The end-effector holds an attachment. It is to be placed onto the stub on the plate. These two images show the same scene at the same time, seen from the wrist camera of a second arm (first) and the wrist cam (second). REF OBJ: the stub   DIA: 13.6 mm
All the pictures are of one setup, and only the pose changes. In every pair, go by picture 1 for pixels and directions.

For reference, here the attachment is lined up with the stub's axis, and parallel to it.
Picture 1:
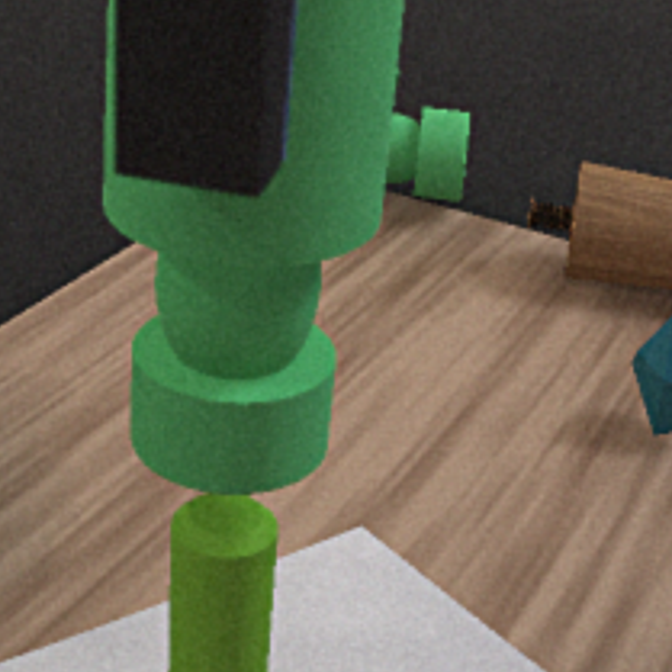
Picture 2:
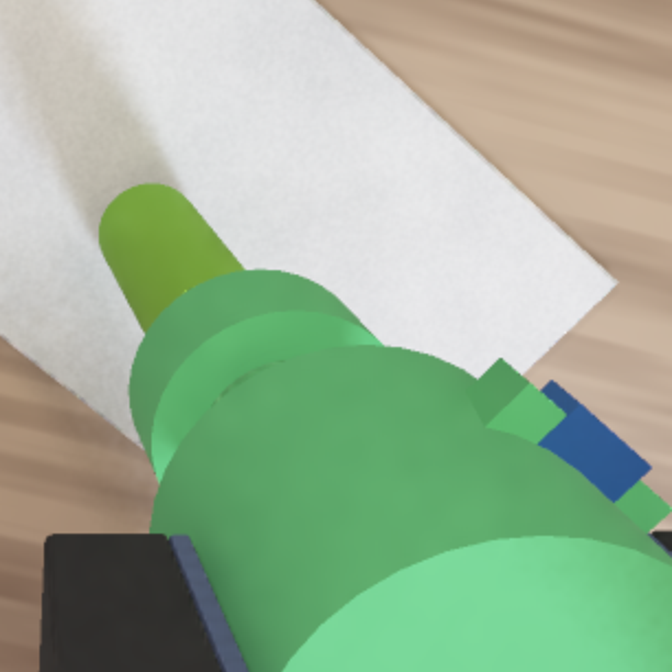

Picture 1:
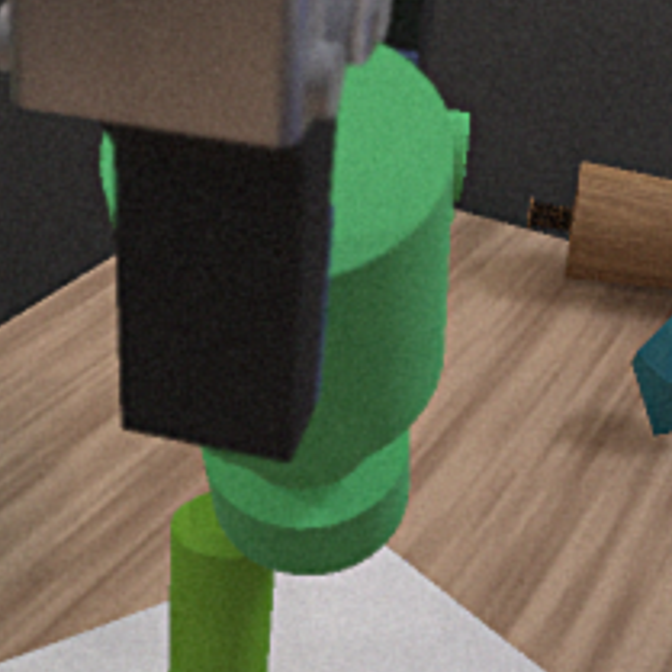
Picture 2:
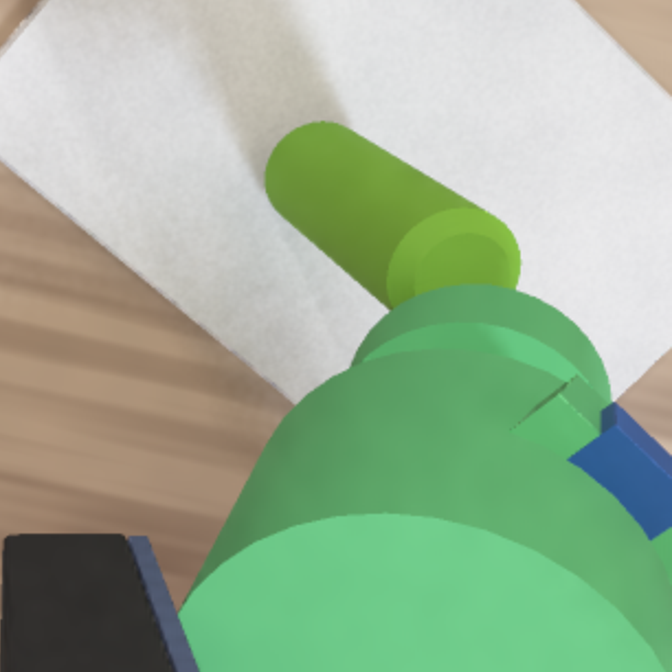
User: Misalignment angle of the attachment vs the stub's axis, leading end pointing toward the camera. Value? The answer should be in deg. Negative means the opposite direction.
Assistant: -26.5

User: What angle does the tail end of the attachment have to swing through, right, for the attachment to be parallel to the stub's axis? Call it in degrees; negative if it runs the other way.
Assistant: 6.2

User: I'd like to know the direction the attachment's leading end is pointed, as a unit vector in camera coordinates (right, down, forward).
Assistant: [0.02, 0.63, 0.77]

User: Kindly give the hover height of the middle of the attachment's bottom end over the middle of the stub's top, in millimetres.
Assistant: 6 mm

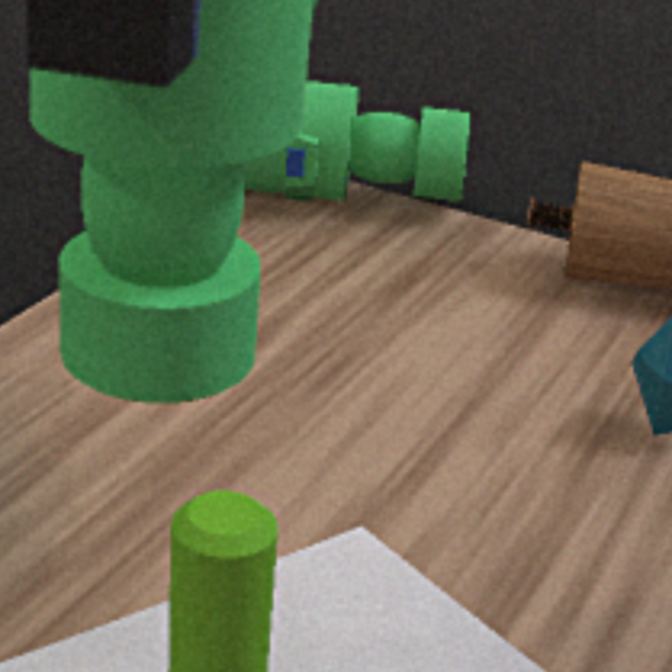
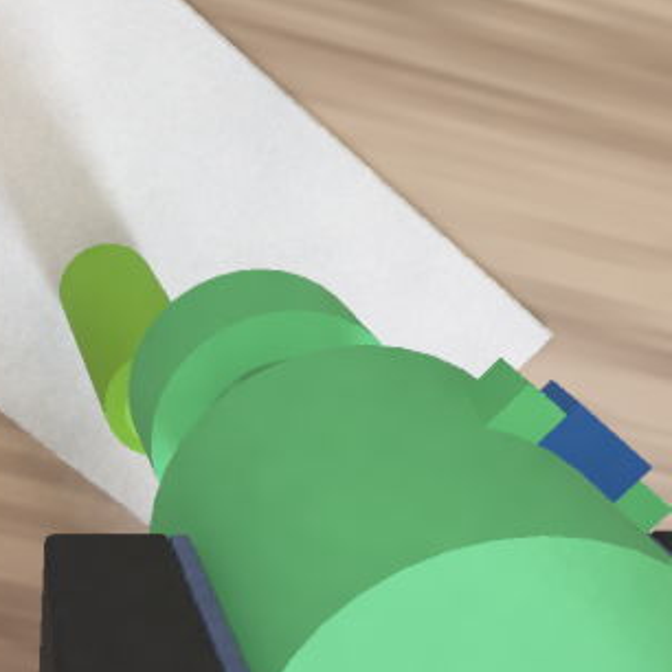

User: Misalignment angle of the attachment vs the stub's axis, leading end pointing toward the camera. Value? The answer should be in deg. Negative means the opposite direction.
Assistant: 0.0

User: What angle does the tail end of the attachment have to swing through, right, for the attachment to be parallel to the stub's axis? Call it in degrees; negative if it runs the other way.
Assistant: 0.0

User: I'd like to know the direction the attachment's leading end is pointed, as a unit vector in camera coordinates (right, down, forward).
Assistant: [-0.09, 0.91, 0.41]

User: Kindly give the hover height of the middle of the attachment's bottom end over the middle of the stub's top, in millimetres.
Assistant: 19 mm
